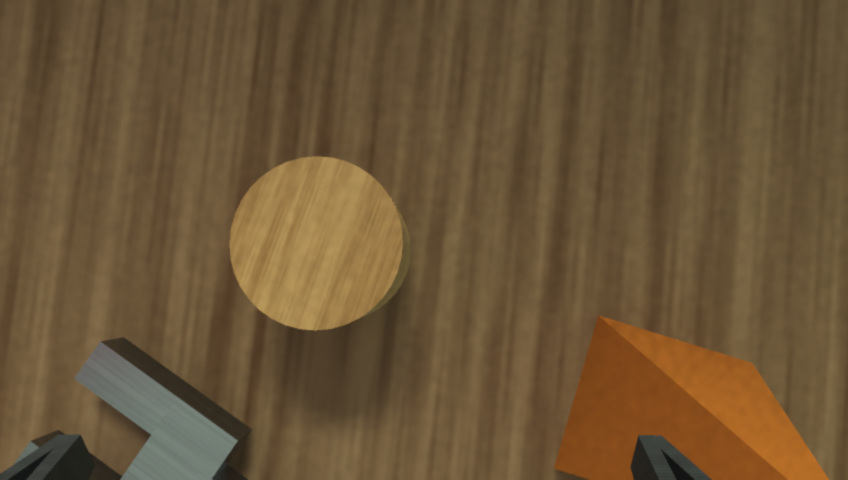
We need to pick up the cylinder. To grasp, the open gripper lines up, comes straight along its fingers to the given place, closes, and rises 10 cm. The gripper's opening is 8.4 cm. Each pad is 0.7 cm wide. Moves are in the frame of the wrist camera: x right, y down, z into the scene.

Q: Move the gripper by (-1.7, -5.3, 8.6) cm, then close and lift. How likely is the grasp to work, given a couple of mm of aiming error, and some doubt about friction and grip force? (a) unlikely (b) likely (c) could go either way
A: b

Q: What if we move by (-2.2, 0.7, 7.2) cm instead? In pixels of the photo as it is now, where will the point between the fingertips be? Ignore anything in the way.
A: (309, 381)

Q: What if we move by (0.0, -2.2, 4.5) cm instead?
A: (379, 285)
